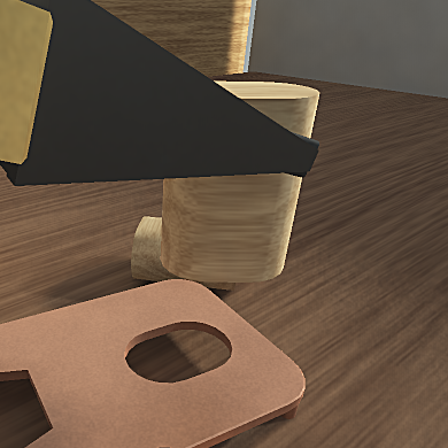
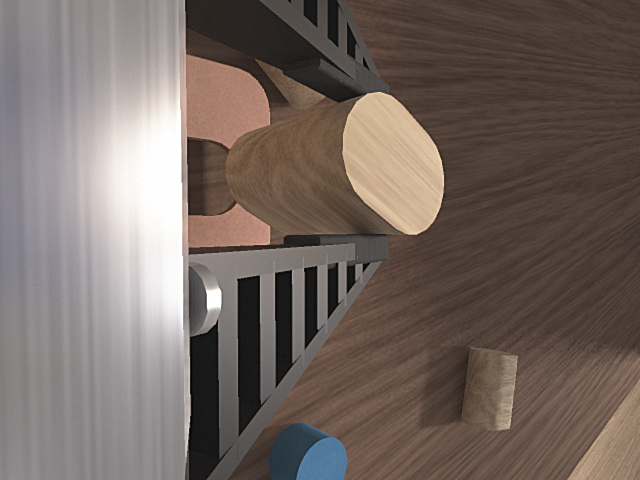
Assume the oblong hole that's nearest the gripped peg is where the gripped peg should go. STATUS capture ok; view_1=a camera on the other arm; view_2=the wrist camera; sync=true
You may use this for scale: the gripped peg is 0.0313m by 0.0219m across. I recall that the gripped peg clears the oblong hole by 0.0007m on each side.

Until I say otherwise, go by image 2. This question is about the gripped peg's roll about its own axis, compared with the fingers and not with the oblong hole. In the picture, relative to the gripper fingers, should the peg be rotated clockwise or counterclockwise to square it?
It should be rotated counterclockwise.

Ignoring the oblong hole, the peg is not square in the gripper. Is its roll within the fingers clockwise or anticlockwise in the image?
Clockwise

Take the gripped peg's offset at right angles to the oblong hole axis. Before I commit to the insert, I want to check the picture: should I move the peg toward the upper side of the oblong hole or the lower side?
Move it toward the upper side in the picture.

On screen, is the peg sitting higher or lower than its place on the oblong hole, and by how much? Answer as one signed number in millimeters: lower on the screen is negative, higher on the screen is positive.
-6 mm

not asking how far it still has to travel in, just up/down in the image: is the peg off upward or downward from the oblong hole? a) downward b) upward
a

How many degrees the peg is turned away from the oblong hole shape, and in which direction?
28° clockwise

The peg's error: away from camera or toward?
Away from the camera.

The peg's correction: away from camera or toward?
Toward the camera.

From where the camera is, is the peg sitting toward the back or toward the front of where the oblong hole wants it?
back
